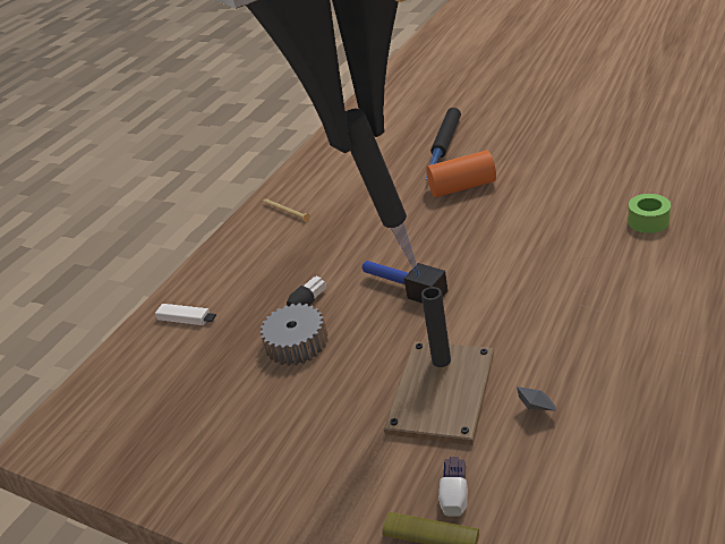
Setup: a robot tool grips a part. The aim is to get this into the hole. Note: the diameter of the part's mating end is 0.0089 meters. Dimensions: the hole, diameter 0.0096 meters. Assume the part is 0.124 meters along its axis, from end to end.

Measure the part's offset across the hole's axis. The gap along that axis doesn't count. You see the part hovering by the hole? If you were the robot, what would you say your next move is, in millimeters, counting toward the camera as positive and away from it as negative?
+10.3 mm
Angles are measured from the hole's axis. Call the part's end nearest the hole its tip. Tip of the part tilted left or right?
Right
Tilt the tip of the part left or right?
Left
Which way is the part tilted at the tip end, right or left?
Right
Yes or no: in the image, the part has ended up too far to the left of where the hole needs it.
Yes
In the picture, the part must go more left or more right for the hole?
More right
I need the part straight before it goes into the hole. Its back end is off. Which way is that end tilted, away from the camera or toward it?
Toward the camera.
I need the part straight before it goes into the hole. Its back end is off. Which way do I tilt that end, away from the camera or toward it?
Away from the camera.
